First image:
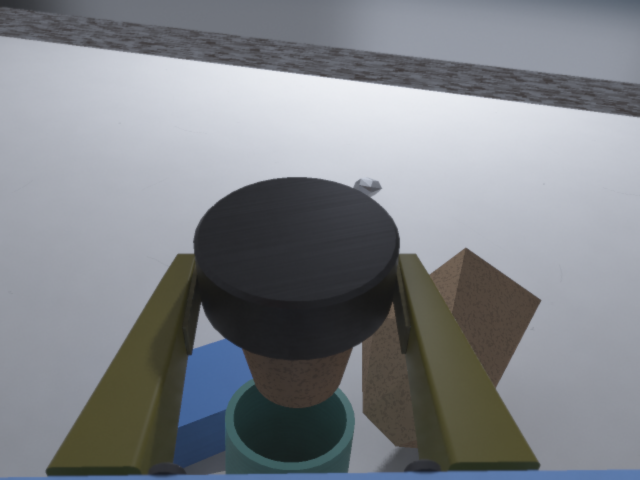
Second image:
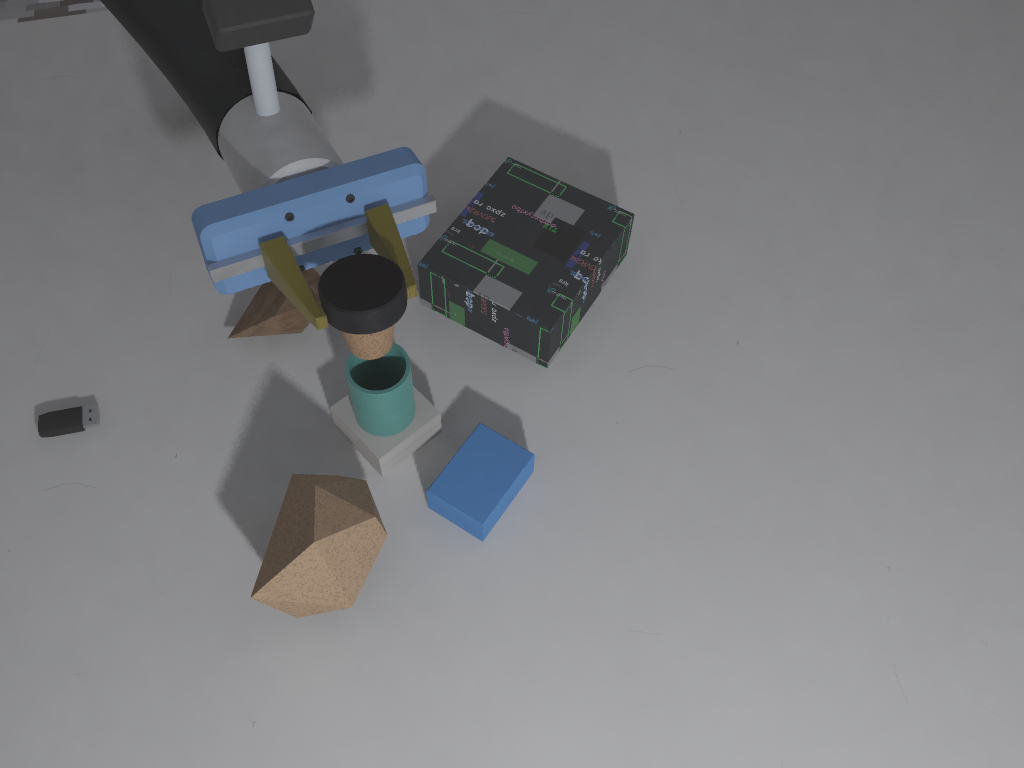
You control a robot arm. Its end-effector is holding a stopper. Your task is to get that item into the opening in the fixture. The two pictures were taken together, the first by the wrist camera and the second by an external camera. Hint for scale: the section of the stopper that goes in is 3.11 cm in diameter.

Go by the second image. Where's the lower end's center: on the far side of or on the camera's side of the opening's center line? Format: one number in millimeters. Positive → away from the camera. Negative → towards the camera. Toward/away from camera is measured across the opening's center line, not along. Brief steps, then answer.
The second image: lower end at [370, 343], opening at [377, 366]
The first image: lower end at [297, 369], opening at [290, 415]
Let g be the gap along the axis, d the offset away from the second image's camera, and s the offset to the right in the second image
s ≈ -1.6 mm
In the second image it looks 12.7 mm out along the axis: 0.55 g + 0.83 d = 12.7
In the first image it looks 11.5 mm out along the axis: 0.68 g - 0.72 d + 0.16 s = 11.5
Solving: g = 19.7 mm, d = 2.3 mm
Final answer: 2.3

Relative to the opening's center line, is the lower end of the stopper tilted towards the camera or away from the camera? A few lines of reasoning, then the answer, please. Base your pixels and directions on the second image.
If it were straight, the stopper would be seen about 35° from end-on
It's seen about 43° from end-on
Its top leans 43 - 35 = 8° away from the camera, so its lower end points towards the camera
Final answer: Towards

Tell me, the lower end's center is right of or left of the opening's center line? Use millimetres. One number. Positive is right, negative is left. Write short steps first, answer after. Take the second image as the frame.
Lower end at [370, 343], opening at [377, 366]
Gap along the axis ≈ 19.7 mm
Pushed straight in, it lands at [374, 363]
Its miss has a component of 3.0 px left
Scale that way ≈ 1.82 px/mm
Offset = 3.0 / 1.82 = 1.6 mm
Final answer: -1.6
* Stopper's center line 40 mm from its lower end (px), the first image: [297, 251]
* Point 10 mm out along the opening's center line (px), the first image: [292, 389]
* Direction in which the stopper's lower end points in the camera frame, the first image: [-0.02, 0.77, 0.63]
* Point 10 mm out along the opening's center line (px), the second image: [376, 356]
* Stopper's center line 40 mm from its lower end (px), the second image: [362, 289]
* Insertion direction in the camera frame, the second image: [-0.02, 0.53, 0.85]
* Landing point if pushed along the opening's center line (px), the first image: [294, 422]
